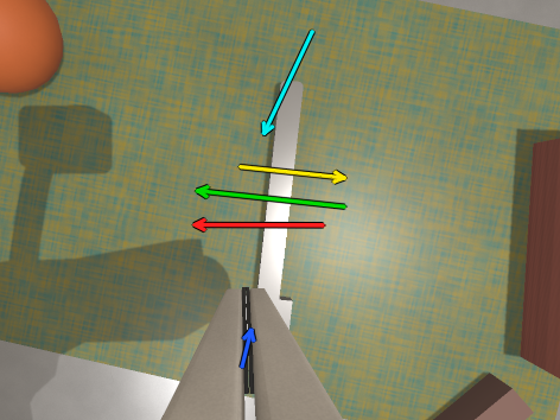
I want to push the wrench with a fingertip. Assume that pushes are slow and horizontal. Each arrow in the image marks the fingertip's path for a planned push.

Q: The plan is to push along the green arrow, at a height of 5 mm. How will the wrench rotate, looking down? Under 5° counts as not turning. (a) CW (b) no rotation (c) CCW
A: c
